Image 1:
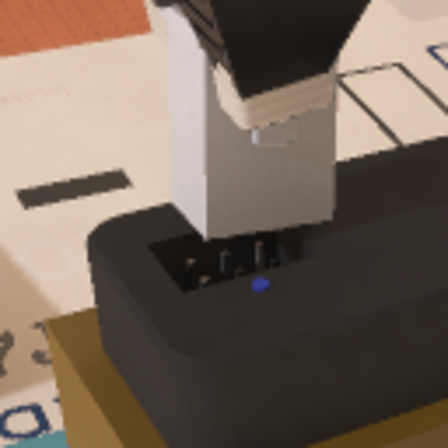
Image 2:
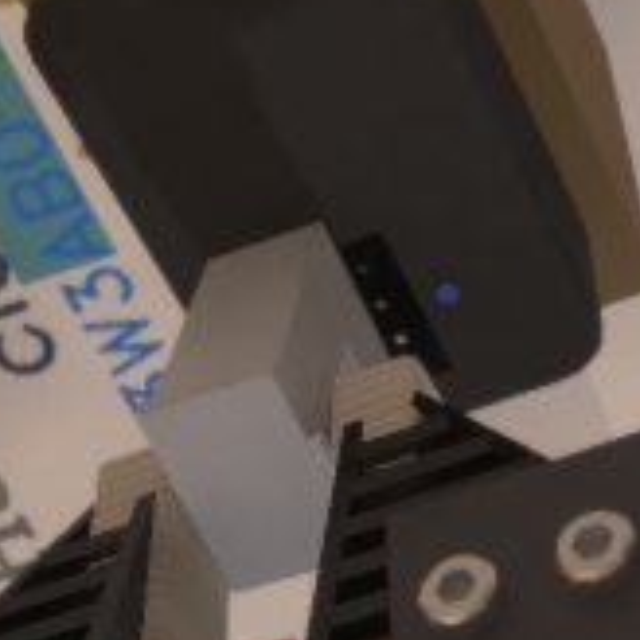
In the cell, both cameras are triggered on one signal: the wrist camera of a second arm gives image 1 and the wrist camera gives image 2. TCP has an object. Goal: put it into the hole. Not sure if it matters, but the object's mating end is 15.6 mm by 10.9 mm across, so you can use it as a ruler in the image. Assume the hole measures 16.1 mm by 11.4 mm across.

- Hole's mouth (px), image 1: (231, 250)
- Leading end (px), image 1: (252, 212)
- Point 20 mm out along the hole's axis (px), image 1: (216, 96)
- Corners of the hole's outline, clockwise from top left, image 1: (145, 244), (275, 211), (316, 256), (182, 293)
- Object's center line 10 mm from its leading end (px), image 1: (252, 134)
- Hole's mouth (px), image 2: (359, 322)
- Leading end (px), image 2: (303, 313)
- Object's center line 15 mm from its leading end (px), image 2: (274, 410)
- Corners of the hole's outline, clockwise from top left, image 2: (262, 274), (380, 230), (454, 368), (339, 408)
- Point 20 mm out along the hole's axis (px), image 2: (354, 471)
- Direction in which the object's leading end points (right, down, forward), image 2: [0.14, -0.39, 0.91]
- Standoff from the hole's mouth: 2.2 mm
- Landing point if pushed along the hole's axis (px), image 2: (304, 299)
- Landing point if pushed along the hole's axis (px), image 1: (253, 227)
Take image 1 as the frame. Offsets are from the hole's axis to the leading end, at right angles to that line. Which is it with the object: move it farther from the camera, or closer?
Move it closer to the camera, 4.7 mm.
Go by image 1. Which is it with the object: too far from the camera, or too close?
Too far from the camera, 4.7 mm.
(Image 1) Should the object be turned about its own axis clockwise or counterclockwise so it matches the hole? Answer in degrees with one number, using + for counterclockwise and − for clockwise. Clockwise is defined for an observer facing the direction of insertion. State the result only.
0.0
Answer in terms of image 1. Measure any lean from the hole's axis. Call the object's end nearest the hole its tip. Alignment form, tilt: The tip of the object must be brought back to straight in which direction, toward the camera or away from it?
The tip must be brought back 5.7° away from the camera.
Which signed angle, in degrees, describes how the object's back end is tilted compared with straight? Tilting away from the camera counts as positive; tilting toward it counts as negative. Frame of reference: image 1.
+5.7°
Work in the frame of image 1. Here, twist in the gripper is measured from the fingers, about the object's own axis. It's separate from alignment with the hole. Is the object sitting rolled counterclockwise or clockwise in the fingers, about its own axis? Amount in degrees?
0.2 degrees clockwise
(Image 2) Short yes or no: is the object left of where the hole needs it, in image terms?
Yes
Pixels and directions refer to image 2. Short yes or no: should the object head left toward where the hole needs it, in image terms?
No
